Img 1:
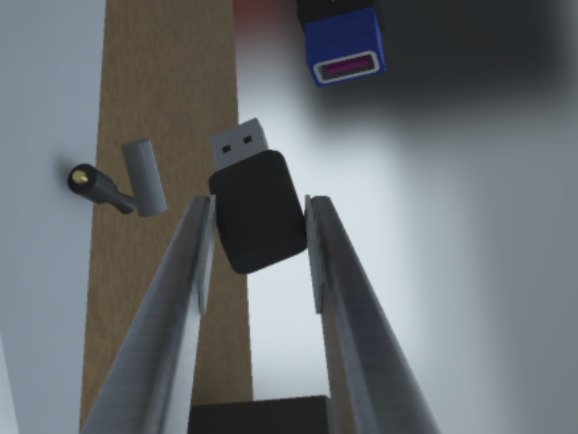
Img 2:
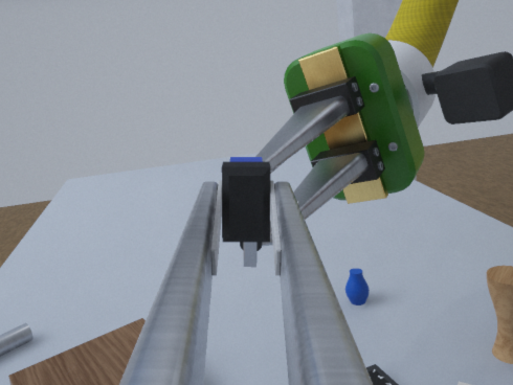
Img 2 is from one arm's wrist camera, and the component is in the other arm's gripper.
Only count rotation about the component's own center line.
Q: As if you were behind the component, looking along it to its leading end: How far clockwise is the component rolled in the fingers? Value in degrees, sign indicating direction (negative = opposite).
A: -22
